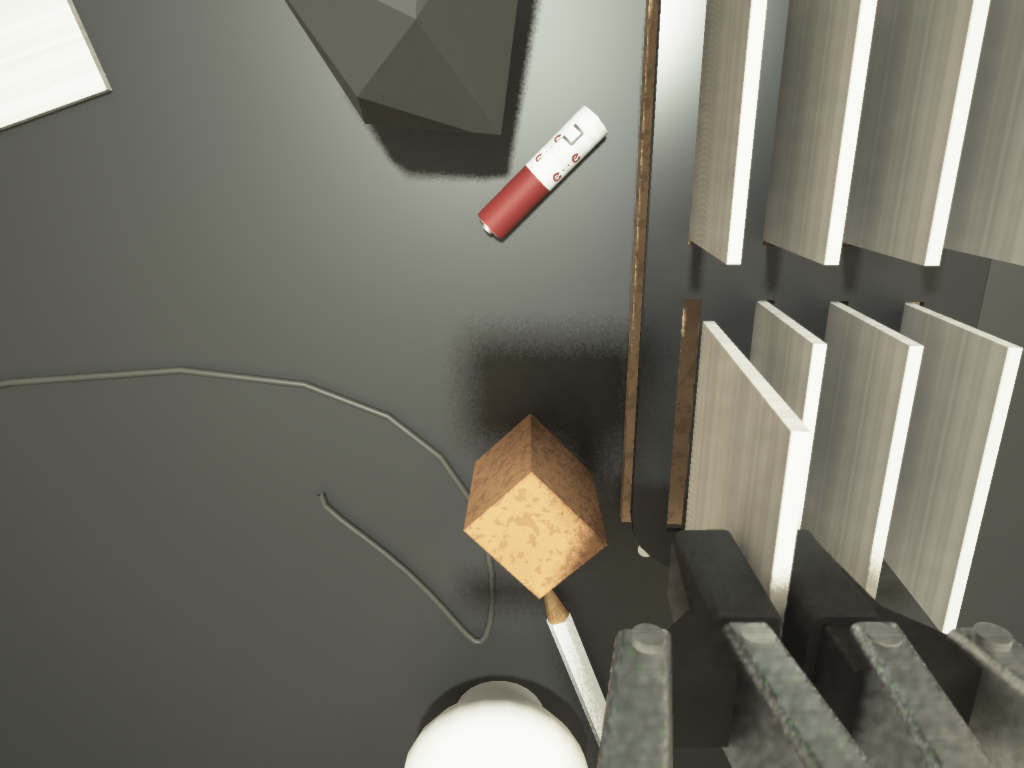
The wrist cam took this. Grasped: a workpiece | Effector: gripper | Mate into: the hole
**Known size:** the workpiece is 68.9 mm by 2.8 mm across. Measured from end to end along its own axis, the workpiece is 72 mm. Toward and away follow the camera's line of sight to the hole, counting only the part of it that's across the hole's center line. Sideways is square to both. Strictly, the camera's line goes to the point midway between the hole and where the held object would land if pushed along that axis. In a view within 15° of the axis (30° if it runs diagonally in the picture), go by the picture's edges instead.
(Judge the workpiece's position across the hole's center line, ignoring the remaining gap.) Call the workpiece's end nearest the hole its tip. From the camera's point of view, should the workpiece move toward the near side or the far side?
Toward the near side.

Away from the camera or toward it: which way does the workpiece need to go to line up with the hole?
toward
